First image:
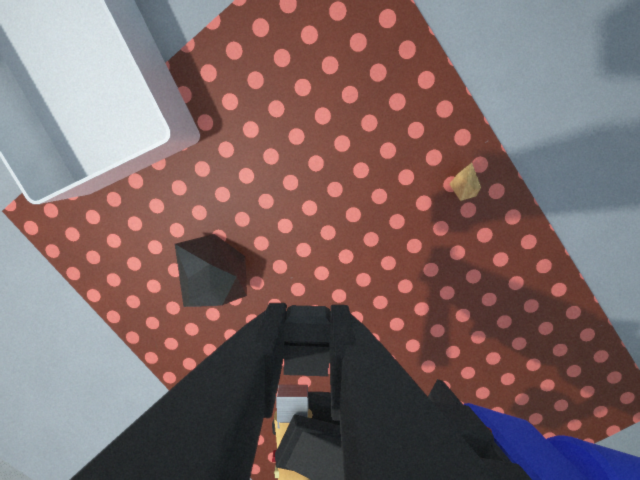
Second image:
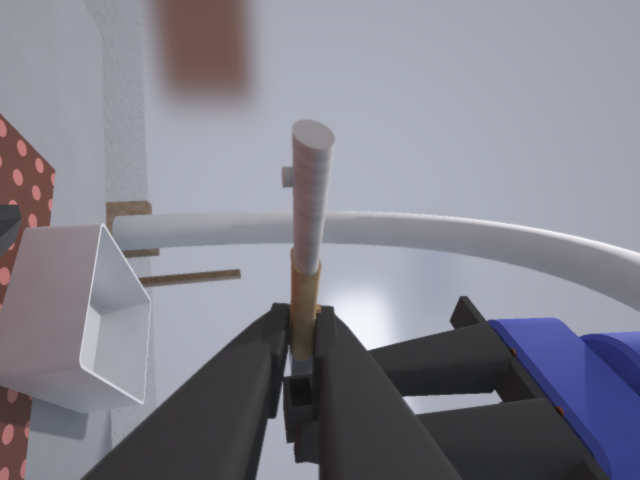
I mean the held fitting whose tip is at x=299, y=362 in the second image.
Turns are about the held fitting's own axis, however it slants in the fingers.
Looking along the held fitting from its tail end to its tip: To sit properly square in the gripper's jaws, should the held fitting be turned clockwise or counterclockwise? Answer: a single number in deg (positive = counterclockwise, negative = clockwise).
-11

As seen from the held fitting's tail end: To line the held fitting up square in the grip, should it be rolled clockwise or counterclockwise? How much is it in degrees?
clockwise, 11 deg

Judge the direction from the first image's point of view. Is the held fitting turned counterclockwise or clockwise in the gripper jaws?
clockwise

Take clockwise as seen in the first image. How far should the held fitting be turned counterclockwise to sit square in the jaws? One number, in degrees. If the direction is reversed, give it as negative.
11
